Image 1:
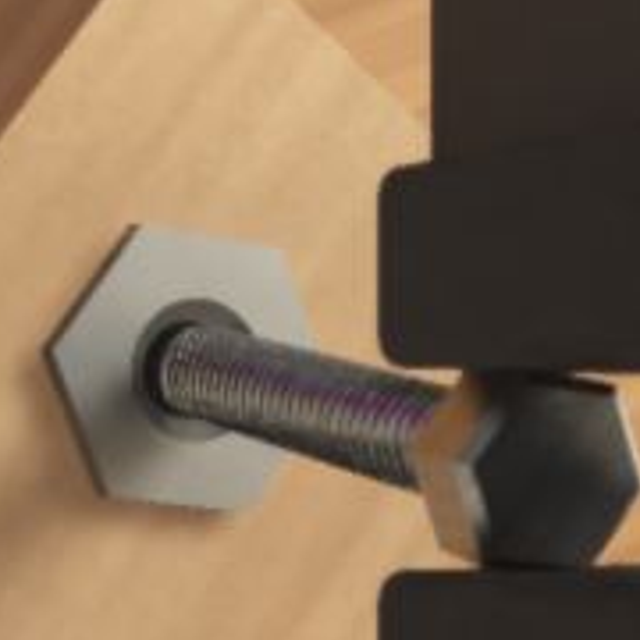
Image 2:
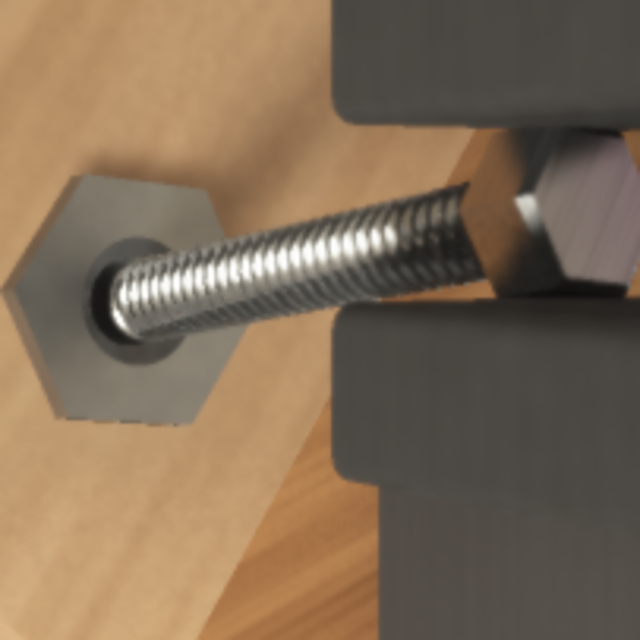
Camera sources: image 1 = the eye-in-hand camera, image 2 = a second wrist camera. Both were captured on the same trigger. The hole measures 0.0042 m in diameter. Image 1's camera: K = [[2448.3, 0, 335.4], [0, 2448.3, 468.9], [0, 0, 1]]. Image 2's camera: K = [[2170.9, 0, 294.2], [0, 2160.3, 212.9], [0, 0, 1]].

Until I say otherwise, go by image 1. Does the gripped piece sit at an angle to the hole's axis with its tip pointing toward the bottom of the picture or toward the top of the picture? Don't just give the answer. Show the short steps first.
Tip at (200, 371)
20 mm back along its center line: (415, 434)
If it were straight, that would be at (450, 384)
The difference has a component of 52.2 px toward the bottom of the picture
At about 28.74 px/mm, that's 52.2 / 28.74 = 1.8 mm
Its tail end leans asin(1.8 / 20) = 5° that way, so its tip points toward the top of the picture
Answer: Up

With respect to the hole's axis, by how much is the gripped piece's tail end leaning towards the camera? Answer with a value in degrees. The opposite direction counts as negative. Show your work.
If it were straight, the gripped piece would be seen about 26° from end-on
It's seen about 23° from end-on
Its tail end leans 26 - 23 = 3° nearer to the camera, so its tip points further from the camera
Answer: 3
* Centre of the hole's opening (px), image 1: (197, 370)
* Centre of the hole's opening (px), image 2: (139, 301)
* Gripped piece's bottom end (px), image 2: (142, 301)
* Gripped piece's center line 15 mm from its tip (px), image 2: (340, 259)
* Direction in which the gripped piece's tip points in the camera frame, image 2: [-0.60, 0.15, 0.78]
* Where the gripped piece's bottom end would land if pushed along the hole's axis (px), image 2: (139, 301)
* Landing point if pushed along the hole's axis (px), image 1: (197, 370)
